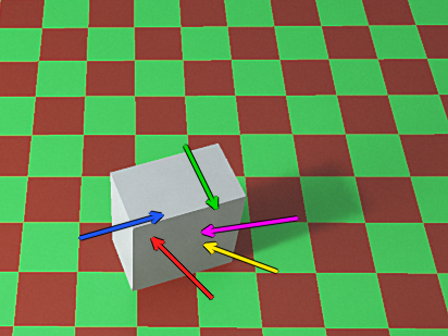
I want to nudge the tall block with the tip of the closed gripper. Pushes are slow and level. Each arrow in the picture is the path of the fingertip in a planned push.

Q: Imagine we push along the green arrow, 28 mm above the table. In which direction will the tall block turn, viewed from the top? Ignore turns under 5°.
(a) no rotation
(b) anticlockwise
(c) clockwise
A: c
